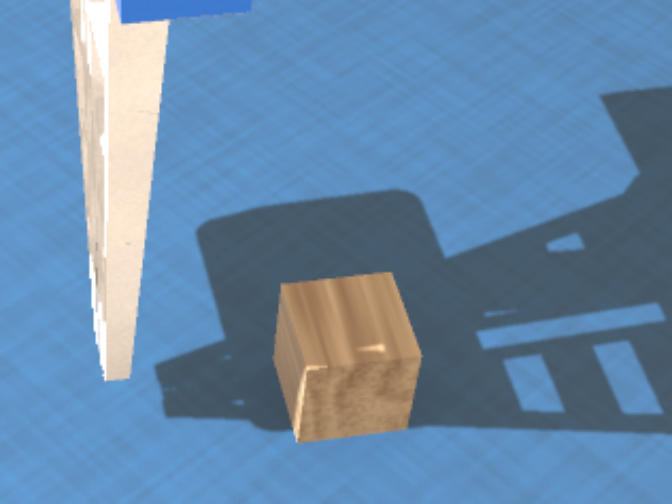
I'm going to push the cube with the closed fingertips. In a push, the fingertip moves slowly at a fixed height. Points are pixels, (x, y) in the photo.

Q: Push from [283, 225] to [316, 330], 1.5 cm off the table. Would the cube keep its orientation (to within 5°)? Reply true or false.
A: false
